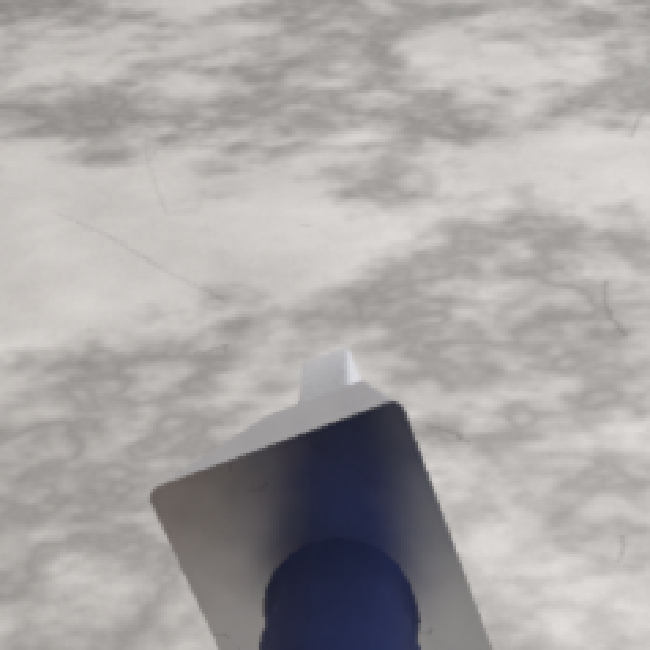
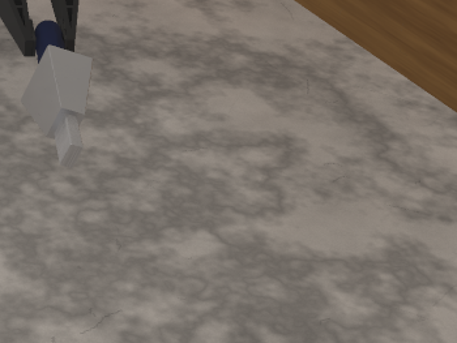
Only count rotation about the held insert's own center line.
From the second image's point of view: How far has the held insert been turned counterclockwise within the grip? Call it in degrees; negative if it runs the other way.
-21
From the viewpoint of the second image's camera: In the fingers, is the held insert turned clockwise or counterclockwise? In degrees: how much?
21° clockwise
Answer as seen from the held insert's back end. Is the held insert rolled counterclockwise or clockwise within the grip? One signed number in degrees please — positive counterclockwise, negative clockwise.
21
